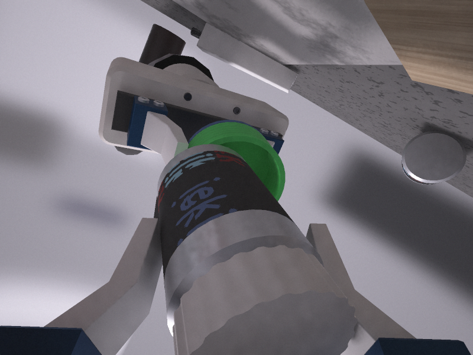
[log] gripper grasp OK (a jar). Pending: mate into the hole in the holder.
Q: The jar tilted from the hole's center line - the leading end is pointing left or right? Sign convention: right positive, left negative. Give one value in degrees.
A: -6
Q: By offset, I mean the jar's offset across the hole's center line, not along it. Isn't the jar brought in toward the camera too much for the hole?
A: Yes
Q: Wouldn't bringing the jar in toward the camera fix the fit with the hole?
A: No
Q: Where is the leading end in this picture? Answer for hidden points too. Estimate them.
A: [205, 187]
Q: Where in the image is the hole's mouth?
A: [235, 185]
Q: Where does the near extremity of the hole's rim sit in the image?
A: [225, 142]
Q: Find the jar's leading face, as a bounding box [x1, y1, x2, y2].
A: [162, 147, 246, 221]
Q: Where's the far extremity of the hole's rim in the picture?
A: [243, 221]
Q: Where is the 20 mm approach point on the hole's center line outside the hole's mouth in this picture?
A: [244, 211]
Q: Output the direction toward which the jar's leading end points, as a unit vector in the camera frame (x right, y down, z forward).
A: [-0.29, -0.45, 0.84]
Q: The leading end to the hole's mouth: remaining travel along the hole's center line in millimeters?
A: 2.2 mm
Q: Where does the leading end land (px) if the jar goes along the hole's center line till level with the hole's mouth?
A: [205, 184]
